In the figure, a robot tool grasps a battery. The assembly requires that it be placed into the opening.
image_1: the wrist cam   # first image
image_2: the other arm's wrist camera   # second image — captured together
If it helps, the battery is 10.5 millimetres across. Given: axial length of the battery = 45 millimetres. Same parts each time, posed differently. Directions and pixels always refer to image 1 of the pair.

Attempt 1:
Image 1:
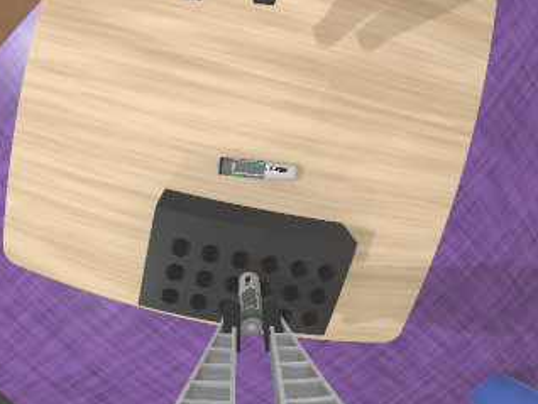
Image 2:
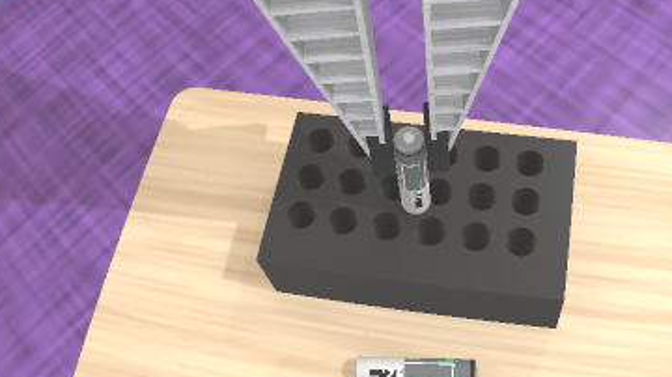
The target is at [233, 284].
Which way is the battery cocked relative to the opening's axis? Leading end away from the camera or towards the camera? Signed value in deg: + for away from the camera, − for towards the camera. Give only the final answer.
1
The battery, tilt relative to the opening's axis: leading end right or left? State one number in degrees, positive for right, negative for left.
1
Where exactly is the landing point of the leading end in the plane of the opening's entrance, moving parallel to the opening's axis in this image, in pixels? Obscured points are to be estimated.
[248, 277]

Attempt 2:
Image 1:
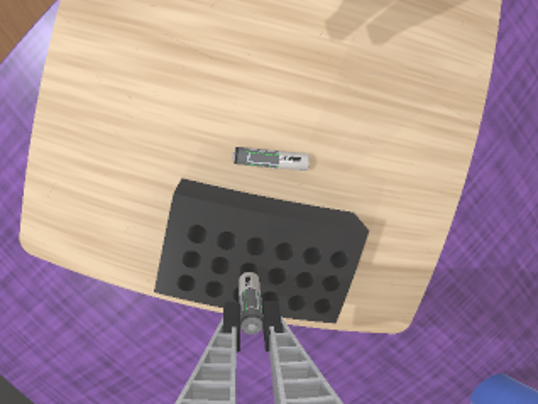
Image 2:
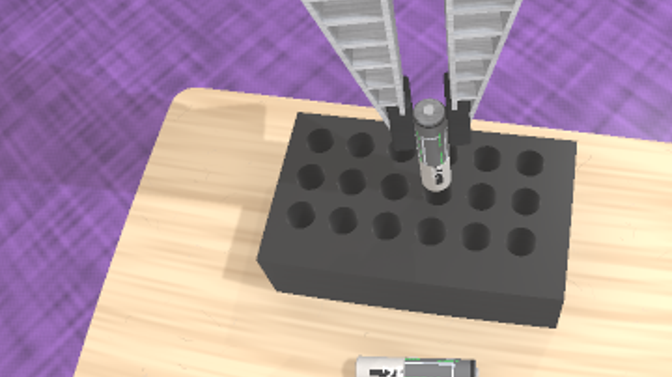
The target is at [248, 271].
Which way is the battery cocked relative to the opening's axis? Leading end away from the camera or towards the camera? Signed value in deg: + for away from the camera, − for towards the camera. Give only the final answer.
0
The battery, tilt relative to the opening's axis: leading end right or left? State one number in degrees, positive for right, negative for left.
0
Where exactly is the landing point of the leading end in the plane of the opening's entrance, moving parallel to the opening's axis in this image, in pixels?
[248, 271]

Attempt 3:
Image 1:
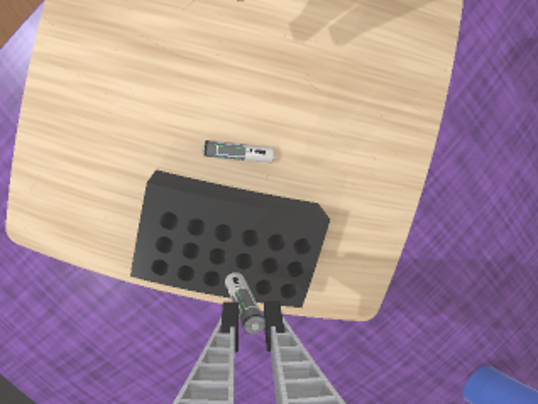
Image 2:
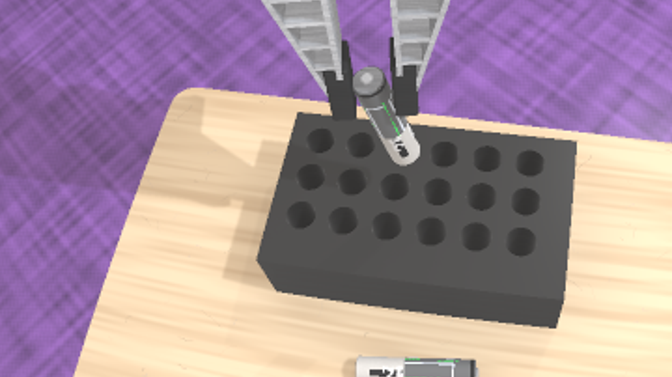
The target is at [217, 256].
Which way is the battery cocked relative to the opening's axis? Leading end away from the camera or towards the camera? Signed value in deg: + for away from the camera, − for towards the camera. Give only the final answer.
0
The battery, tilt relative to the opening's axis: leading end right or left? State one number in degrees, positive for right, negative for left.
-10
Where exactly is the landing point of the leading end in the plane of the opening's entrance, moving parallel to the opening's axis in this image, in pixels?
[233, 257]
